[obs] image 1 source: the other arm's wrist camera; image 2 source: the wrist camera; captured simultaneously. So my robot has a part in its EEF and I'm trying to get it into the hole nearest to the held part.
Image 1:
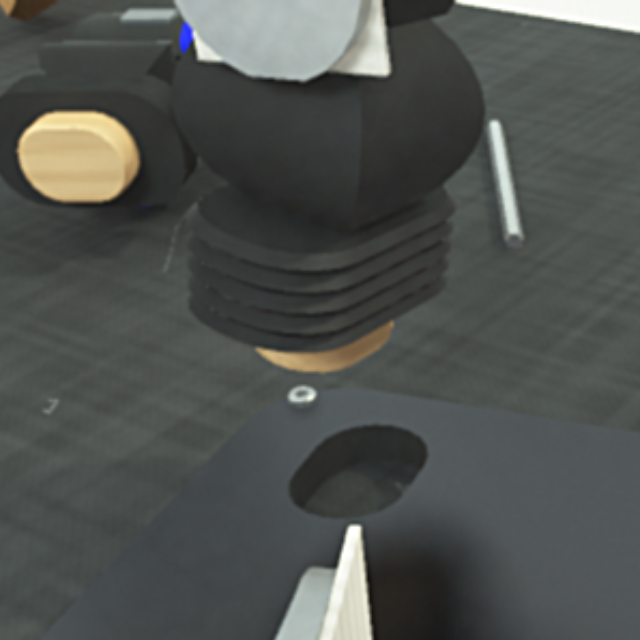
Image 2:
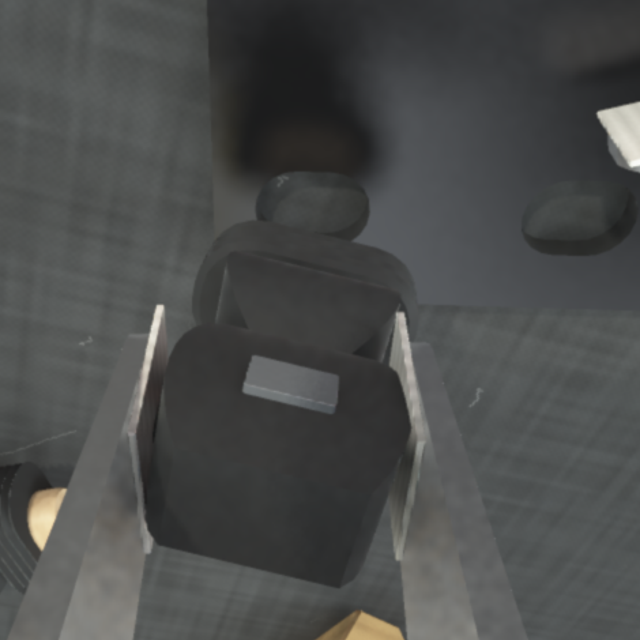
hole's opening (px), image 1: (359, 469)
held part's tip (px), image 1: (322, 338)
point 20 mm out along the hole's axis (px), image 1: (337, 337)
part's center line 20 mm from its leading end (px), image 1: (331, 180)
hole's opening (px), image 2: (312, 211)
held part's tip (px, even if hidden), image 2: (312, 276)
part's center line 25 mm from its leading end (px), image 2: (298, 340)
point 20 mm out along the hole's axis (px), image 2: (314, 267)
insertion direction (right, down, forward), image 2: [0.01, -0.64, 0.77]
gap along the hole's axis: 19.4 mm
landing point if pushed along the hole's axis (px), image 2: (310, 221)
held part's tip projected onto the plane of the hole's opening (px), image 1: (345, 465)
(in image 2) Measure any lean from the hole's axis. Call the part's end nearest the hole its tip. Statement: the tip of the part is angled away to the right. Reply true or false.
true
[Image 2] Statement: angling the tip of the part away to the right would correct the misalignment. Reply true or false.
false
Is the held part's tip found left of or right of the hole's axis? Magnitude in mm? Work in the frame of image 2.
0.4 mm left
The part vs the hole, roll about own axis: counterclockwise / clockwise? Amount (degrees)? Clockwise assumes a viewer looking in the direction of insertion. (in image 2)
10° clockwise
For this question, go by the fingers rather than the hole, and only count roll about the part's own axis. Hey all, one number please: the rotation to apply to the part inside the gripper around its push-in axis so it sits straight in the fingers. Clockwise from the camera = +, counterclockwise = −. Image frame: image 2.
-10°
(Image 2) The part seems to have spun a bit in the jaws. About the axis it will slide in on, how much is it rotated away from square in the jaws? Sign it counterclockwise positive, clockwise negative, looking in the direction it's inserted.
-10°
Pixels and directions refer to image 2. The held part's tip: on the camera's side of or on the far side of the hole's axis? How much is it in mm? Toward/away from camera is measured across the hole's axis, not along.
2.2 mm to the far side
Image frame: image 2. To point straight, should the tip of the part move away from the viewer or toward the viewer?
toward
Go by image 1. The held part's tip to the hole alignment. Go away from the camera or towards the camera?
towards
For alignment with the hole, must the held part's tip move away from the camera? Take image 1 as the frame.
no
